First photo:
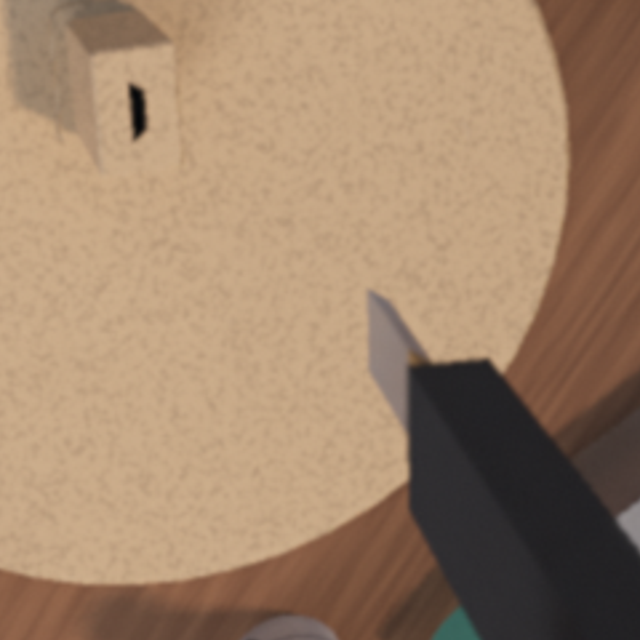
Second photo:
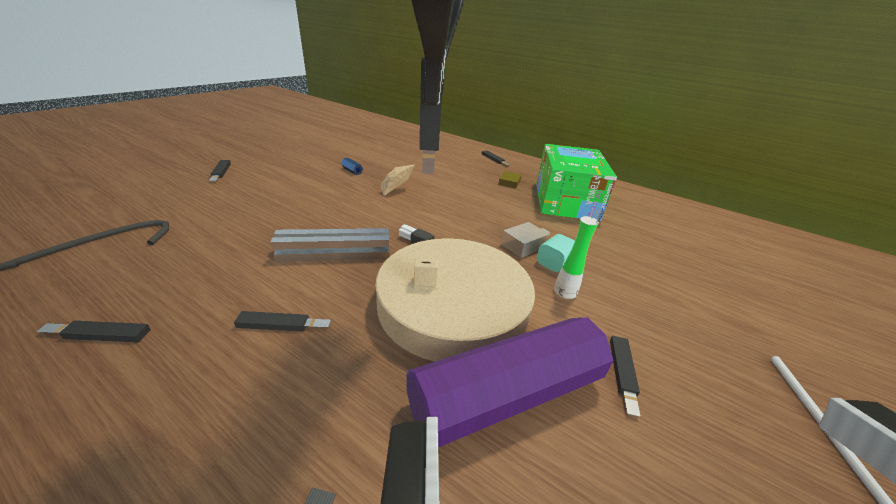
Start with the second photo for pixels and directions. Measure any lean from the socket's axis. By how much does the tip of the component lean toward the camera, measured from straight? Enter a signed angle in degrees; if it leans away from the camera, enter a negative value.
-5°
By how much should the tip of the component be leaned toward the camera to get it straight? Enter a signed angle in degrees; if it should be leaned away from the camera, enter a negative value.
5°
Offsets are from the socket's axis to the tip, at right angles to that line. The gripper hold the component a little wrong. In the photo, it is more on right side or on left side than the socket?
Left side
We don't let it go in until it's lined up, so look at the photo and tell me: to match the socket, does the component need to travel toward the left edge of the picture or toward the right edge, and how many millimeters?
Toward the right edge, 1.3 mm
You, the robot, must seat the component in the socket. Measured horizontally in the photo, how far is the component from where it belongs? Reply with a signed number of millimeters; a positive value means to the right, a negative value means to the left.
-1.3 mm
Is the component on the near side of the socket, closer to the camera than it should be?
No
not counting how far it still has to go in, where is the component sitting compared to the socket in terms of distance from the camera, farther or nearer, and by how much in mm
farther, 4.4 mm
